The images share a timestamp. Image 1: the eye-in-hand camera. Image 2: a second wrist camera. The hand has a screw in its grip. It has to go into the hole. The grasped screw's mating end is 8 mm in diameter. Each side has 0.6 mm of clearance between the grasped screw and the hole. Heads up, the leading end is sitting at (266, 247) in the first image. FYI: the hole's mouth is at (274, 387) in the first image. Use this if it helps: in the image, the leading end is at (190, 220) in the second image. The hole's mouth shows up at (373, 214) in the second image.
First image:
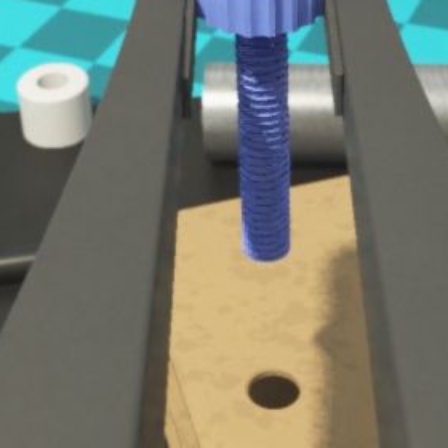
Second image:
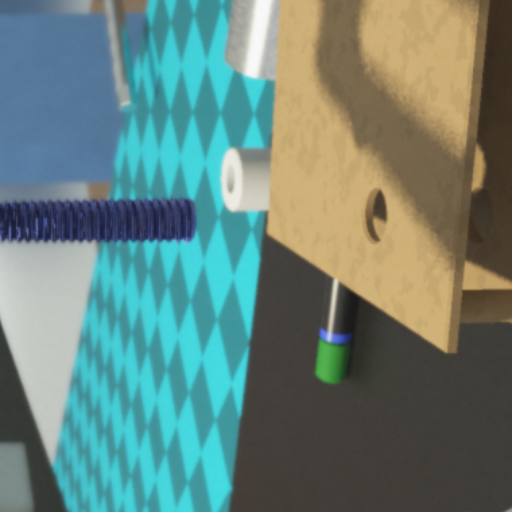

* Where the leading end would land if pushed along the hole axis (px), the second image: (373, 217)
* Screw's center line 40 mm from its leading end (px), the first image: (261, 33)
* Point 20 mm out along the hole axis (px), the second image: (255, 216)
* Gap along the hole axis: 0.0308 m
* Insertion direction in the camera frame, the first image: [0.04, 0.88, 0.47]
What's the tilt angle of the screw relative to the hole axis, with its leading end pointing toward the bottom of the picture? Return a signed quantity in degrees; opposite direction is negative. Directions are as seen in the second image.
0
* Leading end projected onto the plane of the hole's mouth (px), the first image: (270, 387)
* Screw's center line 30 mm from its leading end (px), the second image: (14, 221)
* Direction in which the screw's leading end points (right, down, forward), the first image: [0.03, 0.88, 0.47]
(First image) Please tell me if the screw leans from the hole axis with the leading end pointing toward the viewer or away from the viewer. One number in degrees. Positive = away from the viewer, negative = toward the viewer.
0
